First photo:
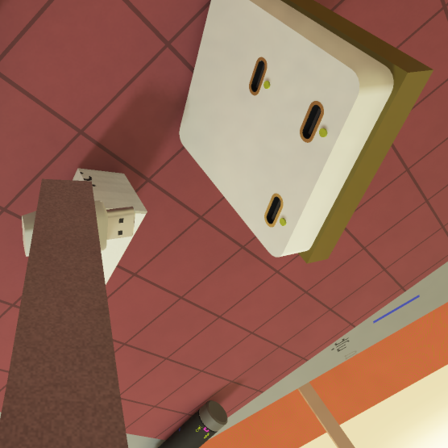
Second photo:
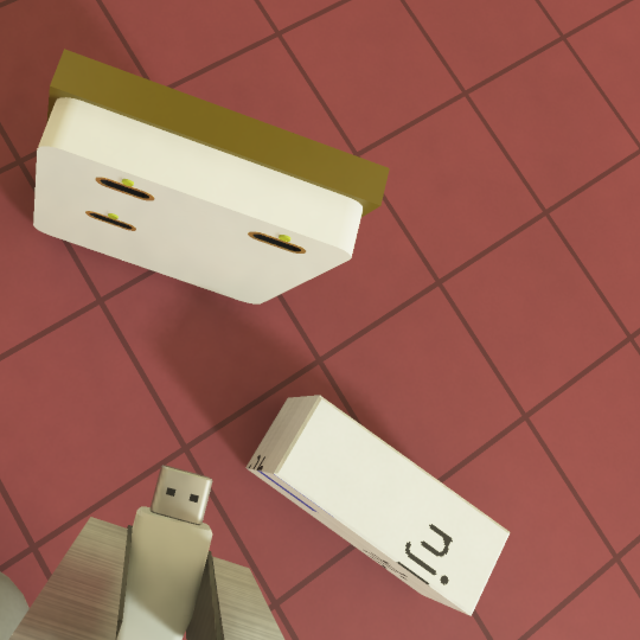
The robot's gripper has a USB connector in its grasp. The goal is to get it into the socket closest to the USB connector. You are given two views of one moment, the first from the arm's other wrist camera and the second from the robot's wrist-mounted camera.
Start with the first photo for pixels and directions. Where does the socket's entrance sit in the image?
[273, 210]
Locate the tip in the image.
[132, 221]
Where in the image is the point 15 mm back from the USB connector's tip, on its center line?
[69, 229]
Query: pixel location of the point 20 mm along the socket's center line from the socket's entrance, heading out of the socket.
[205, 223]
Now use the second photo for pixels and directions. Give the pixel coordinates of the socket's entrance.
[276, 242]
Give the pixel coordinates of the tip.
[187, 471]
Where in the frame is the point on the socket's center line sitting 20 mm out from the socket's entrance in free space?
[245, 357]
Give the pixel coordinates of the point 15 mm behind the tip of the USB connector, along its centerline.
[161, 572]
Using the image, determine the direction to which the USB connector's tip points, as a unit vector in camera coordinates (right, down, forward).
[0.26, -0.95, 0.19]
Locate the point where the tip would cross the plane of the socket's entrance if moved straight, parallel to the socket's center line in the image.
[253, 237]
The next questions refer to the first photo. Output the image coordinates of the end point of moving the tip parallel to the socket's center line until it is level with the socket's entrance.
[275, 195]
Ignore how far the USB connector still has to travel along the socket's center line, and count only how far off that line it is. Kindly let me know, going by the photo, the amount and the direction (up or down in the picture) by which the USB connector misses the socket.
Up, 3.6 mm
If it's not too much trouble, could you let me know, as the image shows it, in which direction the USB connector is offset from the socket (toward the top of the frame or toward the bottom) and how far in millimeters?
Toward the top of the frame, 3.6 mm
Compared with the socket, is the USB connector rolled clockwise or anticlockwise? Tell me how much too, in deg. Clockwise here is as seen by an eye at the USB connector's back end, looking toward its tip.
5 deg anticlockwise
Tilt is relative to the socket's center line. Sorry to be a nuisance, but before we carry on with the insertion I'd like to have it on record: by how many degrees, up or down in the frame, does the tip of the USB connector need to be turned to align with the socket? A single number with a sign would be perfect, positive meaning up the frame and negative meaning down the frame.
+3°
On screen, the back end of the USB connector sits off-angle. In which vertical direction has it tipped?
Up
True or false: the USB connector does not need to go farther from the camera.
False
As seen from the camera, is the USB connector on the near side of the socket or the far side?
near
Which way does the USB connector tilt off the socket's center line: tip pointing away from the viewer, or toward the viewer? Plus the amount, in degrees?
6 deg toward
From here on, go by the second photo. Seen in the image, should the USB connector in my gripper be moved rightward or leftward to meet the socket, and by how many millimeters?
Rightward, 4.0 mm
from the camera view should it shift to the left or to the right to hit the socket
to the right
